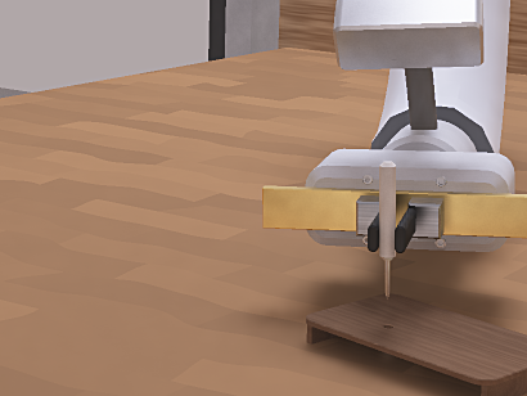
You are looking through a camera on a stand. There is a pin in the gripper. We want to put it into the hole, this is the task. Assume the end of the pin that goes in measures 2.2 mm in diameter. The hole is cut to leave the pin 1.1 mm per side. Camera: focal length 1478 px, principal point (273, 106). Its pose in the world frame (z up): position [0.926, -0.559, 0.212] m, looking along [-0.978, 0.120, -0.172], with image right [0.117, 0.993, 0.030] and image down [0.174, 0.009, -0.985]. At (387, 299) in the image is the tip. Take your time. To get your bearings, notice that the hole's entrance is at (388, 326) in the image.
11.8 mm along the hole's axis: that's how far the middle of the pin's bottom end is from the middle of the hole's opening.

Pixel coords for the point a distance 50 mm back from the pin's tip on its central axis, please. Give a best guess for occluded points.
(387, 184)
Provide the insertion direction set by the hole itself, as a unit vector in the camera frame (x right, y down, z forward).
[-0.03, 0.98, 0.17]
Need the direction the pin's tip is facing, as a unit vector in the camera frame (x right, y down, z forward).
[0.01, 0.99, 0.13]
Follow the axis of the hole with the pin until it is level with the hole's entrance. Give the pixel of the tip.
(386, 325)
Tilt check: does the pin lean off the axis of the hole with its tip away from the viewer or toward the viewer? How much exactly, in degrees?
Toward, 2°
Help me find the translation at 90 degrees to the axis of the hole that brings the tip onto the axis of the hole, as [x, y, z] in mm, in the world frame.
[1.1, 0.7, 0.0]
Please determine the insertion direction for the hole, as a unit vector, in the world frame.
[0.00, 0.00, -1.00]
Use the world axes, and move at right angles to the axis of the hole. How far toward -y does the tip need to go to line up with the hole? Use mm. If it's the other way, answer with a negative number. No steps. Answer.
-0.7
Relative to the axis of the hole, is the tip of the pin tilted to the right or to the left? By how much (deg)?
Right, 2°
